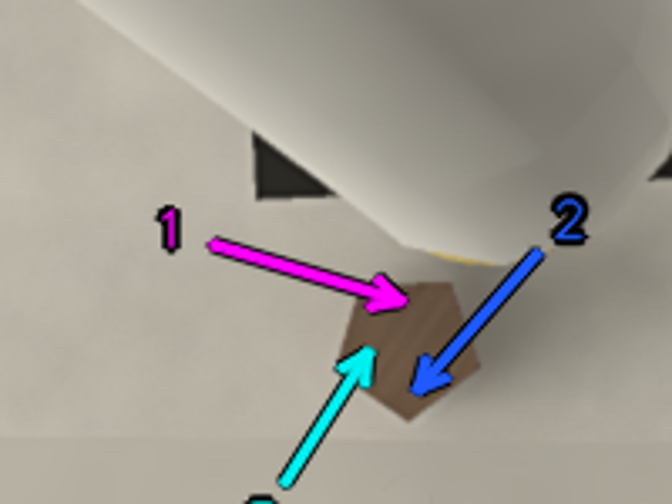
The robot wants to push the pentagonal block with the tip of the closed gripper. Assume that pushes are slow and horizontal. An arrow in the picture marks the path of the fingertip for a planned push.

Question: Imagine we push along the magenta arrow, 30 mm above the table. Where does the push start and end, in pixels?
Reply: From (214, 245) to (400, 300)

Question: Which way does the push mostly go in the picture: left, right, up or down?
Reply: right

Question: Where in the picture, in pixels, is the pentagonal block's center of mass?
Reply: (409, 345)

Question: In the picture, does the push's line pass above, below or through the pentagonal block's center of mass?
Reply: Above it

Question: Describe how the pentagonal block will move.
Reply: It slides, and turns clockwise by about 35° (seen from above).
